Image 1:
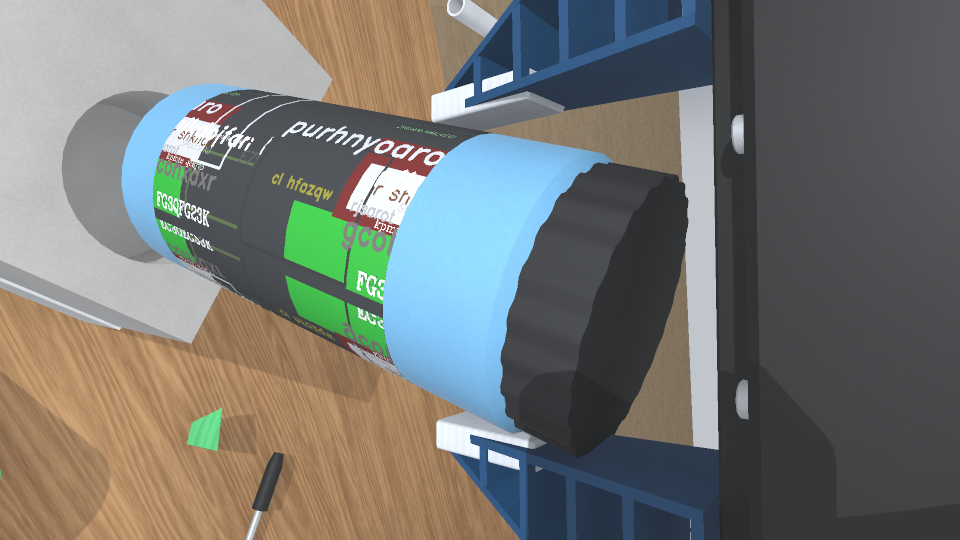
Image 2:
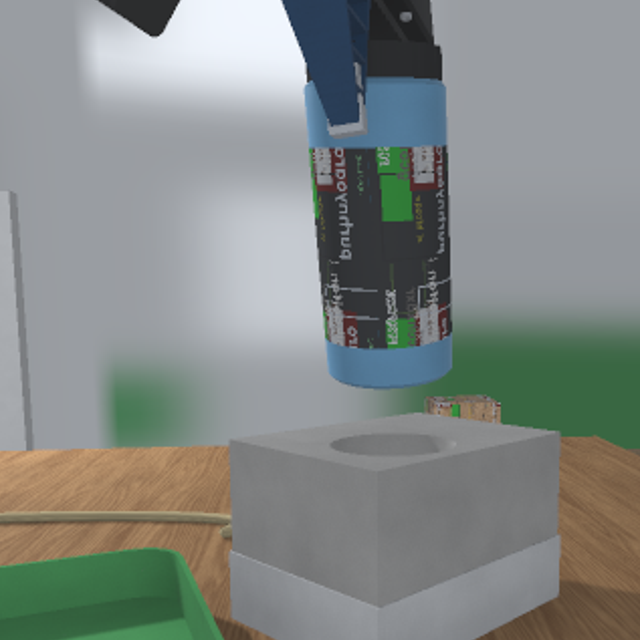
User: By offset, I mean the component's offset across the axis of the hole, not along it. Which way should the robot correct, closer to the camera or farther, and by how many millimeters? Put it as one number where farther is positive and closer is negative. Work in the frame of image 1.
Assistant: +0.9 mm

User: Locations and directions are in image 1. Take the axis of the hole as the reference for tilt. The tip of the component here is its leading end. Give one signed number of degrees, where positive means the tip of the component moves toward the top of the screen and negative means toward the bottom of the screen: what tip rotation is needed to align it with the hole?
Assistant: -13

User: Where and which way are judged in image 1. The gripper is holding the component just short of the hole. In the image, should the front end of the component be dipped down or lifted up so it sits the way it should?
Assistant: down

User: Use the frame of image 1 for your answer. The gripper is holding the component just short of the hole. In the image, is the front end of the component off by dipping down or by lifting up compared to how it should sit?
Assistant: up

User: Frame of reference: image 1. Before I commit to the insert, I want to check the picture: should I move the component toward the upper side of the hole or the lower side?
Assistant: Move it toward the upper side in the picture.

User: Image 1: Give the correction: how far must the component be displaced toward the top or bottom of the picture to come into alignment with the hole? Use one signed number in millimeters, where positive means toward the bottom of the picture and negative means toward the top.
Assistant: -1.0 mm
